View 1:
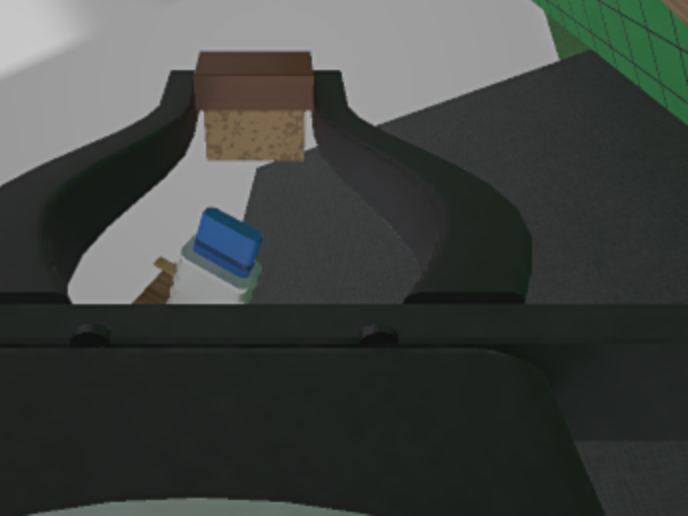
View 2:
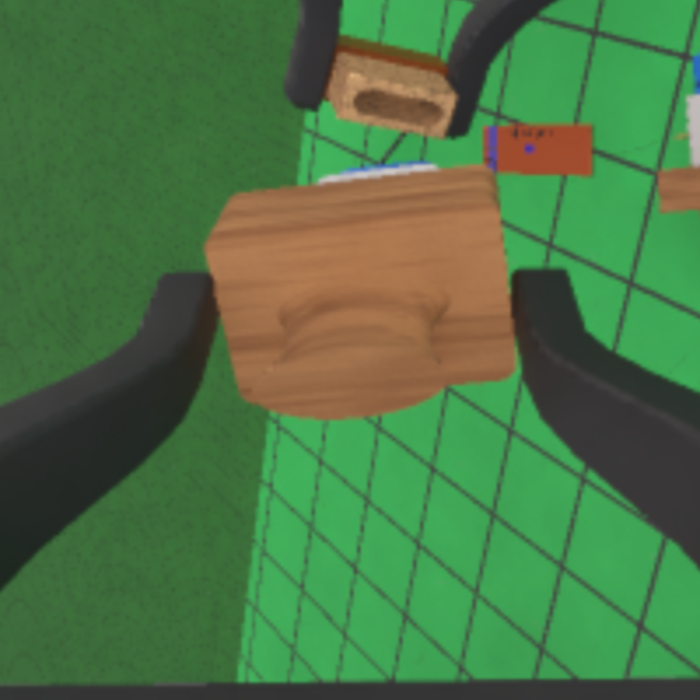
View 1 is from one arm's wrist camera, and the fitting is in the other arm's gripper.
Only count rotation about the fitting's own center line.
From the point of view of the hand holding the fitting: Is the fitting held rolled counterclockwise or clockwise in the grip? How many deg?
Counterclockwise, 8°

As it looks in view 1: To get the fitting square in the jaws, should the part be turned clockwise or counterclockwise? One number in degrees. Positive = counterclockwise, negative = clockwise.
8

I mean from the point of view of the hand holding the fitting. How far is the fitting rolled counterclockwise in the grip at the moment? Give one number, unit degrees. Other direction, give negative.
8

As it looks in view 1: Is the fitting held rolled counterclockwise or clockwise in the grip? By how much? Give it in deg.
Clockwise, 8°
